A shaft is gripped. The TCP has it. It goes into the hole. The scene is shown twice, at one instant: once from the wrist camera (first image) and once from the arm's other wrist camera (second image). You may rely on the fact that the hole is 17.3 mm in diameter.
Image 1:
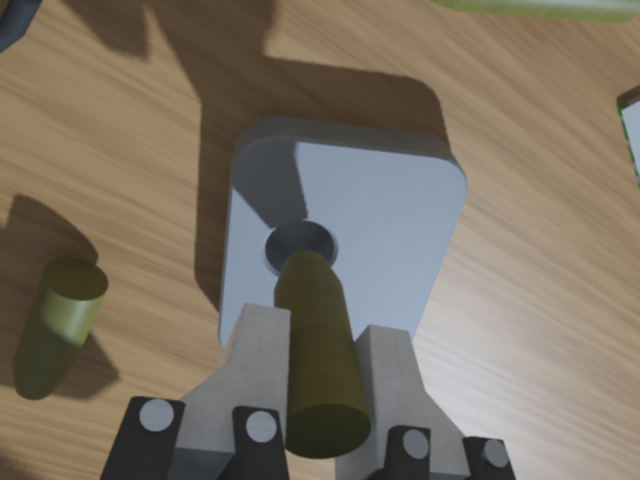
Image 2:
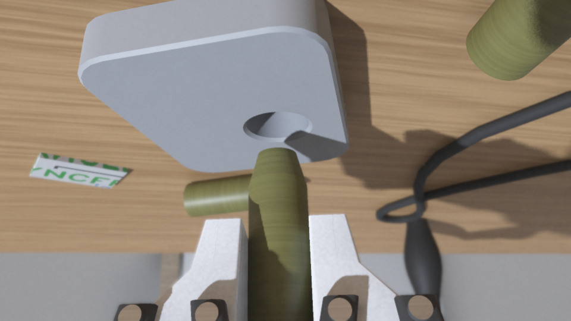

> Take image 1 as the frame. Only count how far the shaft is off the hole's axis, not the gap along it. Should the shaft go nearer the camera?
No
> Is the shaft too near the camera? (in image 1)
Yes
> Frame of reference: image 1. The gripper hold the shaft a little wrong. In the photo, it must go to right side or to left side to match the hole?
Left side
